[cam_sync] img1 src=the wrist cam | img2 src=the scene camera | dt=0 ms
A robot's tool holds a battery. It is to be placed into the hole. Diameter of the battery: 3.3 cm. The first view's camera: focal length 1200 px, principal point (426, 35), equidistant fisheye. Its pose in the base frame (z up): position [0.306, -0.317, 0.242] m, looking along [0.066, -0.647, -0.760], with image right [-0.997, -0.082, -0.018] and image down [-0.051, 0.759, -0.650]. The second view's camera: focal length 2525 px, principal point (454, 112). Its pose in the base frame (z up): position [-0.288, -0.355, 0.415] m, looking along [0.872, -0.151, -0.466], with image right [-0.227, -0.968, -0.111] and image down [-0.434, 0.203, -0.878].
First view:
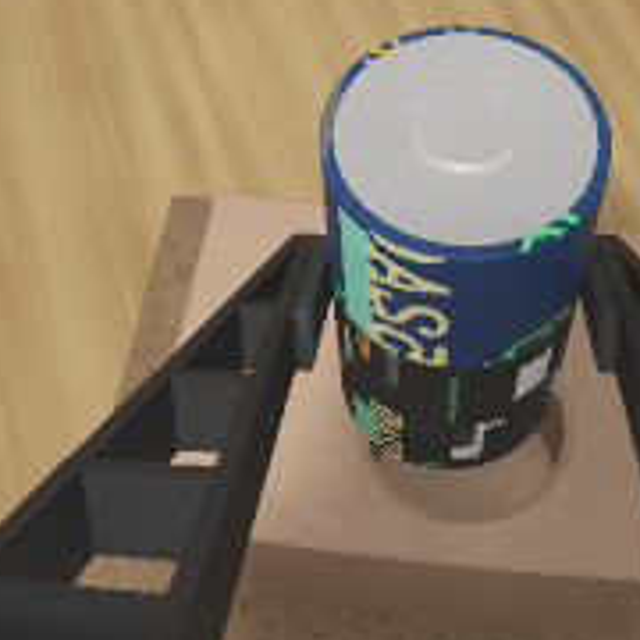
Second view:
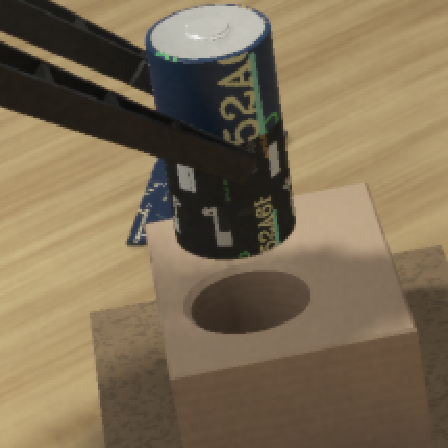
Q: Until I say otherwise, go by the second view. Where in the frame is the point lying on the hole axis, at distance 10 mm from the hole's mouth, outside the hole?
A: (244, 266)
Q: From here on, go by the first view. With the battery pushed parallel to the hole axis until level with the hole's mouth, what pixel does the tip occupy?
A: (448, 421)
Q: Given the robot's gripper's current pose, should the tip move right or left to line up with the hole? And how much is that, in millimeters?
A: 3 mm right
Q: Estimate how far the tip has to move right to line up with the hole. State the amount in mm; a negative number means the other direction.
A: 3
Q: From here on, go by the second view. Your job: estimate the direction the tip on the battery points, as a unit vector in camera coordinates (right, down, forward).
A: [0.08, 0.87, 0.49]
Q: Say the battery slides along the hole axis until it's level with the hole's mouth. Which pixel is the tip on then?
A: (247, 291)
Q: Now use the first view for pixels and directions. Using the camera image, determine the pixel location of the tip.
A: (448, 371)
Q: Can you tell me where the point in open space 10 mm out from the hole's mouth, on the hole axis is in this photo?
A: (466, 398)
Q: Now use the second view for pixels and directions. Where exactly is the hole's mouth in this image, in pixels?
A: (249, 296)
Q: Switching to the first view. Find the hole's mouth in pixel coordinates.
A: (466, 421)
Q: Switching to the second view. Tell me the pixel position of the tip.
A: (235, 228)
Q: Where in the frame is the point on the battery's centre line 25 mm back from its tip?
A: (224, 149)
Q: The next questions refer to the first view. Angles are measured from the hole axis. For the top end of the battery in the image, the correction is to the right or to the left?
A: left
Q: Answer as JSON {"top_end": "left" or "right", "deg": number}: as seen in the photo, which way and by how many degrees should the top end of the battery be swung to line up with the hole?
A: {"top_end": "left", "deg": 2}
